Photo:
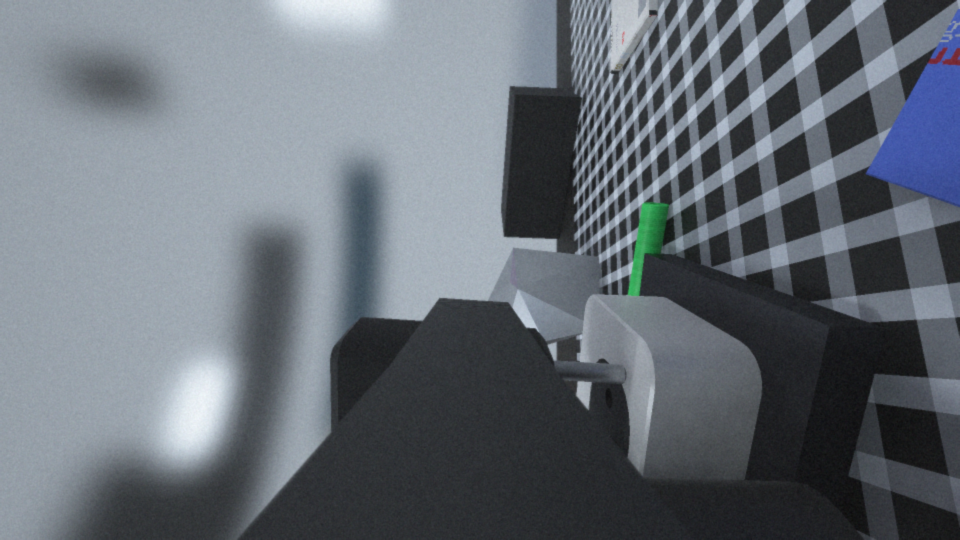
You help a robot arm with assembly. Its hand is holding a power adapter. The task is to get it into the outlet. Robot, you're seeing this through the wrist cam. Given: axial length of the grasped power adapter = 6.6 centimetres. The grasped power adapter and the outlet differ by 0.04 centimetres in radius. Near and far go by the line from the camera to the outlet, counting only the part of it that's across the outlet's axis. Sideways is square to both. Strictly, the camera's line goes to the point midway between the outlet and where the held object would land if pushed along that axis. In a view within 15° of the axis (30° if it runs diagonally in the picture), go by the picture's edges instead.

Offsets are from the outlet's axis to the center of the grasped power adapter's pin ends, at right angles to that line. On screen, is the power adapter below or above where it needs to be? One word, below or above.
above

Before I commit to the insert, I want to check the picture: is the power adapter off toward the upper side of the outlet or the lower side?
It's off toward the upper side in the picture.

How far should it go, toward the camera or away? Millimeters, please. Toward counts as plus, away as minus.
-12 mm

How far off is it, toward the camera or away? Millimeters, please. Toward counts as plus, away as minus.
+12 mm
